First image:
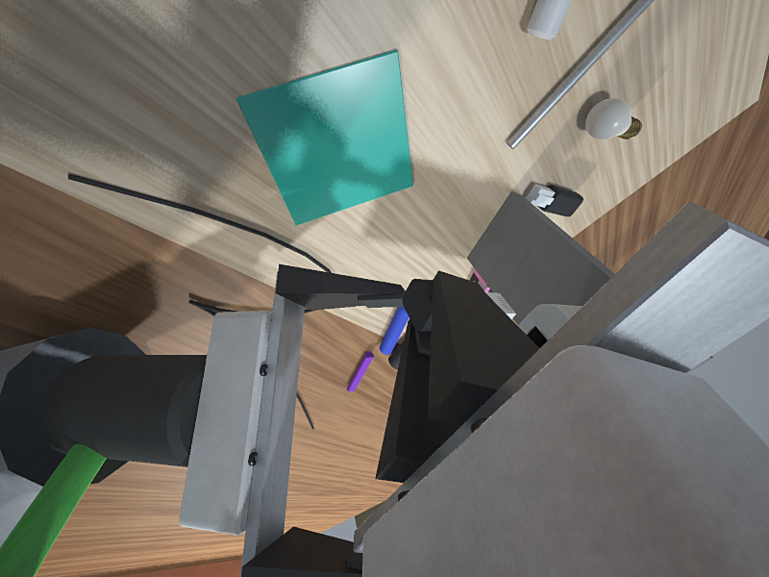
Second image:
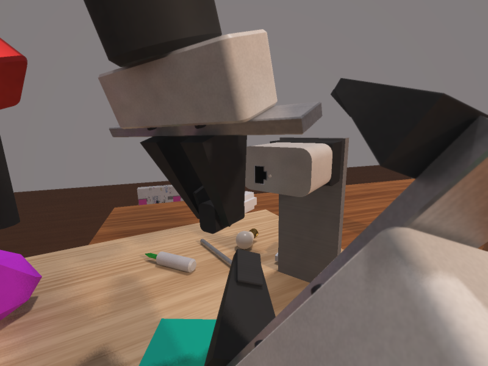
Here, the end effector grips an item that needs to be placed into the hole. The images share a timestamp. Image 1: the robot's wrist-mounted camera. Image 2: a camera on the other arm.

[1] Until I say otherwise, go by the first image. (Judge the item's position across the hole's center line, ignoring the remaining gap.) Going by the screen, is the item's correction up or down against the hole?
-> The correction is down on the screen.
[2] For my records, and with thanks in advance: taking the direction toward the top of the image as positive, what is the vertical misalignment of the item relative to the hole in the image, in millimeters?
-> +13.3 mm
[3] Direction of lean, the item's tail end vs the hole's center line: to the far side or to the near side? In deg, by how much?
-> 0°
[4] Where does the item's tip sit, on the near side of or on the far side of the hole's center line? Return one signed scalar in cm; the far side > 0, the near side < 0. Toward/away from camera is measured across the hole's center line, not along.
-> 0.94
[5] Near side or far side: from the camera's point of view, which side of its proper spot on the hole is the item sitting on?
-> Far side
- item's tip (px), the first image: (503, 309)
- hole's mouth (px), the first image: (539, 343)
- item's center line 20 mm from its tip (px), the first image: (466, 307)
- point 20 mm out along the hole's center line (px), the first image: (503, 344)
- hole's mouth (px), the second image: (259, 174)
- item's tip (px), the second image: (250, 199)
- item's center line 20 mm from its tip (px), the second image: (232, 207)
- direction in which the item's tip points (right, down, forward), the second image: [0.58, -0.19, 0.79]
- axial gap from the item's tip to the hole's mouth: 0.89 cm
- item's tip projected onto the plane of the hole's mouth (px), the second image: (257, 196)
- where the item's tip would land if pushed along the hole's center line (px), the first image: (518, 309)
